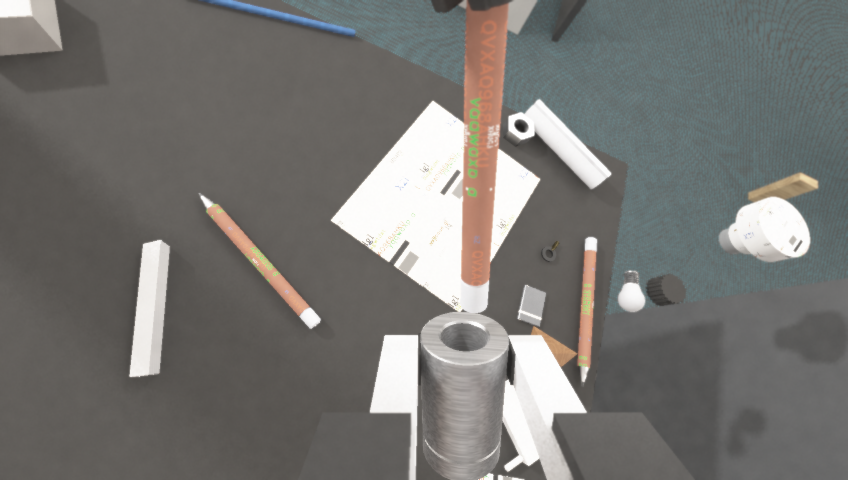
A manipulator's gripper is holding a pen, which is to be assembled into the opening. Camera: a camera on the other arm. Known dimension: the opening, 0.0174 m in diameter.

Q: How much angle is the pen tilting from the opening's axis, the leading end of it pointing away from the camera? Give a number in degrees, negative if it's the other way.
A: 11
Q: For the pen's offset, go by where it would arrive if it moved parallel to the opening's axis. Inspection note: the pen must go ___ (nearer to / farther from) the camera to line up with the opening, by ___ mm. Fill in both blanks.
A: Nearer to, 2.2 mm
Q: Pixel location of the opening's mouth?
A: (464, 334)
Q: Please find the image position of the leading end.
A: (473, 305)
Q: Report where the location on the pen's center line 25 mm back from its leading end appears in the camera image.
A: (476, 247)
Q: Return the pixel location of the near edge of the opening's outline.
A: (463, 349)
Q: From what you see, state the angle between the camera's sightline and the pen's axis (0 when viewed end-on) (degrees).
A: 48
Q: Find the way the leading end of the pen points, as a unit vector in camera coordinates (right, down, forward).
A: [0.04, 0.85, 0.52]
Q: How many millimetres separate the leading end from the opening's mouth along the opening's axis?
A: 11.1 mm
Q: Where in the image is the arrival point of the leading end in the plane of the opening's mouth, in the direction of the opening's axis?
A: (472, 331)
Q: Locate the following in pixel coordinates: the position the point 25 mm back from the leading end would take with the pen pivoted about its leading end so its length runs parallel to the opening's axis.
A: (476, 241)
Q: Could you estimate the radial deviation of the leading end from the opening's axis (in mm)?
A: 3.7
